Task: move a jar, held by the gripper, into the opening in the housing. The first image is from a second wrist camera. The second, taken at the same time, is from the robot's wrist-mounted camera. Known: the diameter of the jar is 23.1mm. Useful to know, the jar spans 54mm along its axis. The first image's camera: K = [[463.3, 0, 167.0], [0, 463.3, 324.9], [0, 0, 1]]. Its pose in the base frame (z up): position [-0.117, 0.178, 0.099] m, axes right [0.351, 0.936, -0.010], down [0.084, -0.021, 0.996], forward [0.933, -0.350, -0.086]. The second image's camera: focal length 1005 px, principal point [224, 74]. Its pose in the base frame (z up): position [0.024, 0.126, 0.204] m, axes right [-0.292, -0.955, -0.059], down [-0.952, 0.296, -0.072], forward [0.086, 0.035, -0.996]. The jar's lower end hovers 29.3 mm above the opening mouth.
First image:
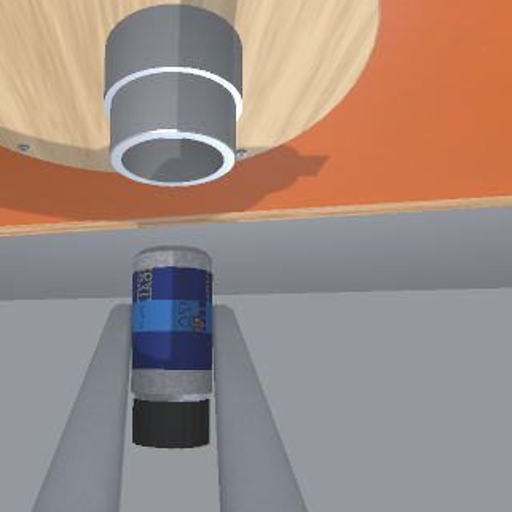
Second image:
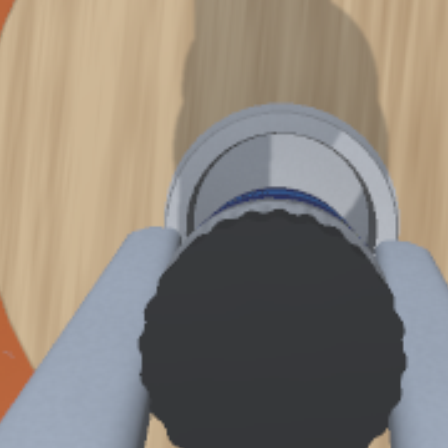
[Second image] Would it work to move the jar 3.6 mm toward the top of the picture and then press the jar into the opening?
Yes. It's already straight, so go ahead.

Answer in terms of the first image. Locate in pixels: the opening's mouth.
[172, 162]

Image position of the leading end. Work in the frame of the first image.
[172, 253]

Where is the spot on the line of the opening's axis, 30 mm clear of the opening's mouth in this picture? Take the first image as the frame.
[171, 258]

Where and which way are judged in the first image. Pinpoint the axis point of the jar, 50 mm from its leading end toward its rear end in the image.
[171, 427]

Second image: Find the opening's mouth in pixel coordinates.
[280, 227]

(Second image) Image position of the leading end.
[276, 272]

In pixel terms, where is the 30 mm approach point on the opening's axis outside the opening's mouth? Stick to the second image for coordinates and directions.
[280, 245]

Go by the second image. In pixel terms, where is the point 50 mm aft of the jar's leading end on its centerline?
[272, 343]

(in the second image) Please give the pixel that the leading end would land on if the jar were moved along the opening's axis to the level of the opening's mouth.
[277, 250]

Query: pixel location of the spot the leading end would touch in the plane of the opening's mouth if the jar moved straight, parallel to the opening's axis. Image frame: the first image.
[173, 157]
